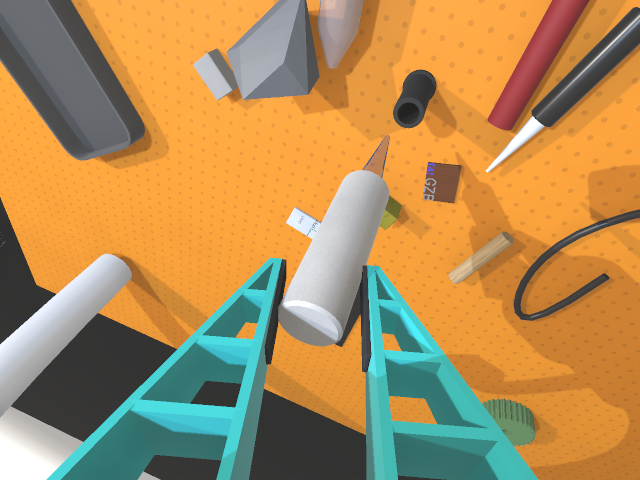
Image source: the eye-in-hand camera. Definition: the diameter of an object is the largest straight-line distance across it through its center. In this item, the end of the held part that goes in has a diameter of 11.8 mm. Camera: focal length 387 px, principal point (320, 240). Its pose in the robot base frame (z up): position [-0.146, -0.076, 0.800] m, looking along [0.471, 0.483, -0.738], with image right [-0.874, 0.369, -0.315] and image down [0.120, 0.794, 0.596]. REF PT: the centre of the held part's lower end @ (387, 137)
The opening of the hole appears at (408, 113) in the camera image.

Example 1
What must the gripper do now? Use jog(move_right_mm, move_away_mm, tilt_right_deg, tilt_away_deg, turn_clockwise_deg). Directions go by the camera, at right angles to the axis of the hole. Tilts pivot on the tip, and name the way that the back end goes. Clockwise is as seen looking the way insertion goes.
jog(5.0, 1.6, -1, -4, 0)

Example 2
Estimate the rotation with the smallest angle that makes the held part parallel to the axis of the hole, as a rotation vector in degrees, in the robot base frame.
[3, -2, 0]

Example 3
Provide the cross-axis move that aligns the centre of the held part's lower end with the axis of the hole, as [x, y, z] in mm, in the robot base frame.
[-2.9, 4.4, 0.0]

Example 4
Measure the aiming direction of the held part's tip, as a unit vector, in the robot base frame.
[-0.03, -0.06, -1.00]

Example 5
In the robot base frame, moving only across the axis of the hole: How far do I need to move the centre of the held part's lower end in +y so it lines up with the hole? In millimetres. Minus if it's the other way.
4.4
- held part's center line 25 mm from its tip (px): (376, 162)
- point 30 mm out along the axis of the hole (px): (399, 134)
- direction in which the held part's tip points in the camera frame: [0.32, -0.65, 0.69]
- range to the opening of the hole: 24.0 cm
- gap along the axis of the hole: 42.5 mm
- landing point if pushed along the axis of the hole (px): (401, 107)
